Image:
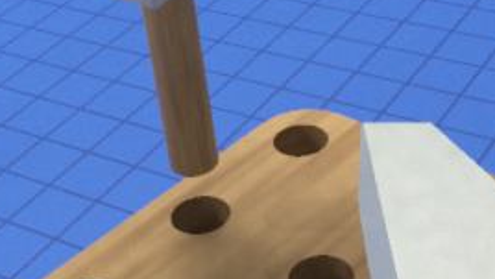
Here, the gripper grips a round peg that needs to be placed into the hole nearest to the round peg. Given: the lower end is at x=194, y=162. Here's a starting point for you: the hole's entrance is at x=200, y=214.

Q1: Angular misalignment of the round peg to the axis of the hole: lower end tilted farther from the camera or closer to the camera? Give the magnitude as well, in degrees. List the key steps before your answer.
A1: If it were straight, the round peg would be seen about 55° from end-on
It's seen about 55° from end-on
Its back end leans 55 - 55 = 0°
Final answer: 0°
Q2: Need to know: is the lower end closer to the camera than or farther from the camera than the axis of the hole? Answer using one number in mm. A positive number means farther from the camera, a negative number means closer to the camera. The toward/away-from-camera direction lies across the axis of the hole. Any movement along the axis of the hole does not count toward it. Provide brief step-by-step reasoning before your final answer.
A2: Lower end at x=194, y=162, hole at x=200, y=214
Gap along the axis ≈ 12.4 mm
Pushed straight in, it lands at x=203, y=218
Its miss has a component of 3.6 px closer to the camera
Scale that way ≈ 3.44 px/mm
Offset = 3.6 / 3.44 = 1.0 mm
Final answer: -1.0
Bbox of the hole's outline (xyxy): [170, 196, 230, 234]
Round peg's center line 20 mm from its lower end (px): x=178, y=64
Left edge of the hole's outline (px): x=170, y=219
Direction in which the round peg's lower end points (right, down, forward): [0.12, 0.88, 0.46]
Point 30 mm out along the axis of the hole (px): x=178, y=73
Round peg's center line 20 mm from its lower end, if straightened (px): x=179, y=64
